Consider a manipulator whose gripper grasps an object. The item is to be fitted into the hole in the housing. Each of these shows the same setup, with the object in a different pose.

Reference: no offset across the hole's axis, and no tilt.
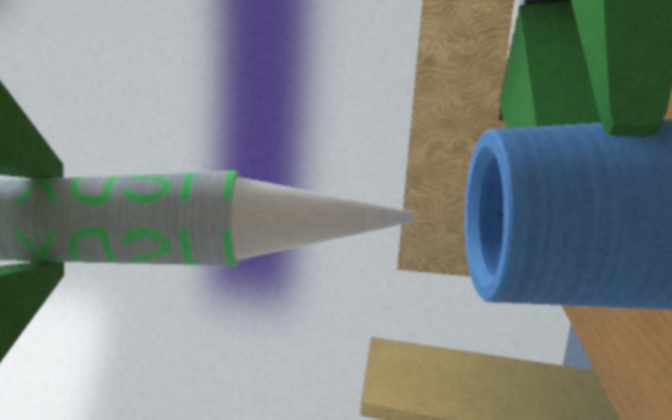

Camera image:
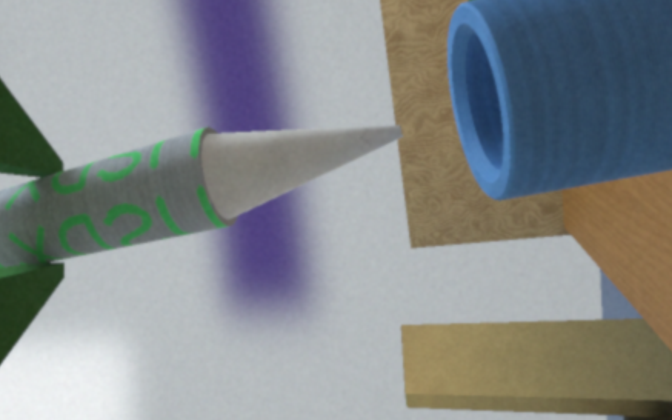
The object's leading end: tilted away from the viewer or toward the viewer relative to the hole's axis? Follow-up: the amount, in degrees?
toward, 10.0°

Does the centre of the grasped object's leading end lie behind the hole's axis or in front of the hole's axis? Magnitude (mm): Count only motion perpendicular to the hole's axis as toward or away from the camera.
behind, 2.2 mm

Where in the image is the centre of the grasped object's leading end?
(401, 130)

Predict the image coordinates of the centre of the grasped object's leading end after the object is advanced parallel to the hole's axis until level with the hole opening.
(472, 114)

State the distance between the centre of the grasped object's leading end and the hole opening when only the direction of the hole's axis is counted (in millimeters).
9.6 mm

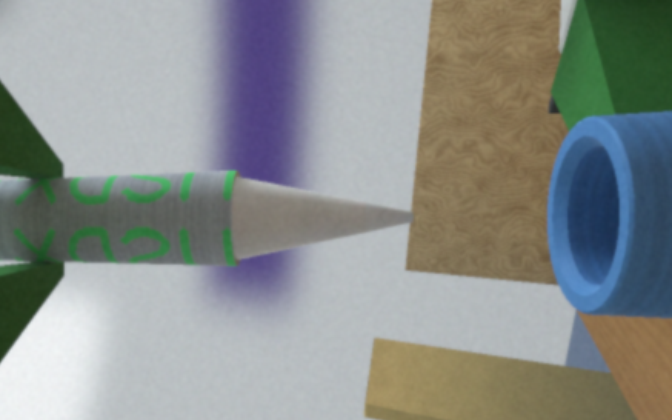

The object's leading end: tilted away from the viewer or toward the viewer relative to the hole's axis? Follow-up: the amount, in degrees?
0.0°

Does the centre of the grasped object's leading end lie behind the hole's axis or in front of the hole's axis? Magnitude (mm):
behind, 8.8 mm

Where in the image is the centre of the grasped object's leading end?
(412, 216)

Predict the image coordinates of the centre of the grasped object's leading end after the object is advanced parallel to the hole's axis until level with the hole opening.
(559, 215)

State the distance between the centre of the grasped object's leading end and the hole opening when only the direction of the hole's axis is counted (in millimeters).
20.9 mm

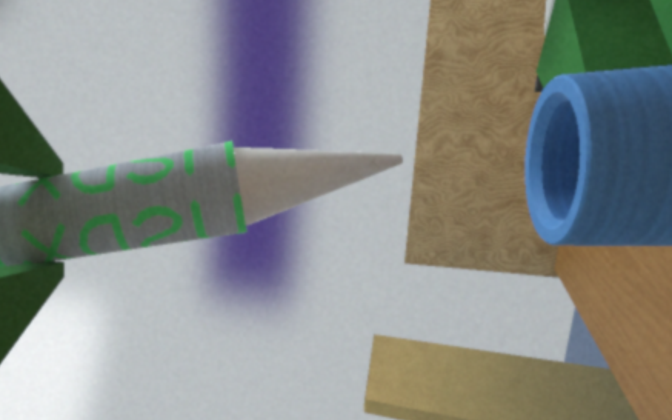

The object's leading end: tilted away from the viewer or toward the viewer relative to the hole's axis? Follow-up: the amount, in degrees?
away, 7.4°

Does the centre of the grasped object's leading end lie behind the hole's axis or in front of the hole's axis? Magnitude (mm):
behind, 1.2 mm

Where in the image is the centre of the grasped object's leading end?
(401, 158)

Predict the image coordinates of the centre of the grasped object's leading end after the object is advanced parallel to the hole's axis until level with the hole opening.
(549, 152)

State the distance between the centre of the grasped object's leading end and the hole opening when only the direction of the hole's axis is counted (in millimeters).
22.8 mm
